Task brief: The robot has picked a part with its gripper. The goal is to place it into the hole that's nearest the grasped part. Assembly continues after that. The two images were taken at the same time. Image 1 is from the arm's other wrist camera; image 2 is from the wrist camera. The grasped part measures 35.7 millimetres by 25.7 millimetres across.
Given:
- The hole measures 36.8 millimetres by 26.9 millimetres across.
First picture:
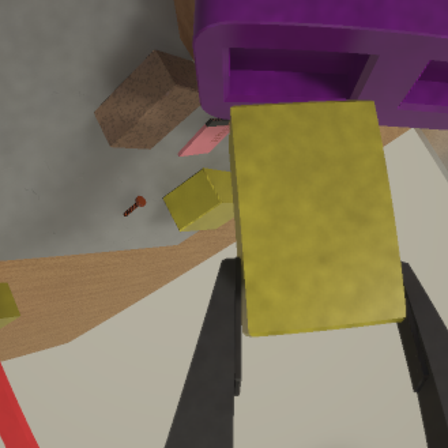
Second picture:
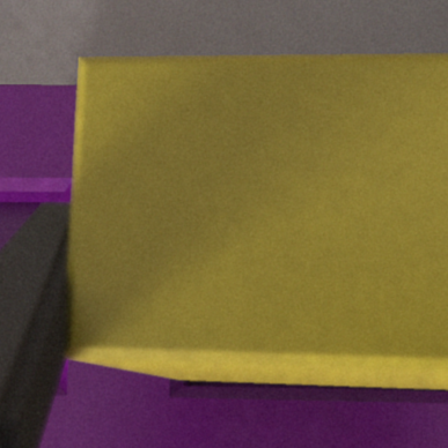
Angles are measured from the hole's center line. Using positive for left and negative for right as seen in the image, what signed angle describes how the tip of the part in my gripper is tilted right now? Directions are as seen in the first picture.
5.8°

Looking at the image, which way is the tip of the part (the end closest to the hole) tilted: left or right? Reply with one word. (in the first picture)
left
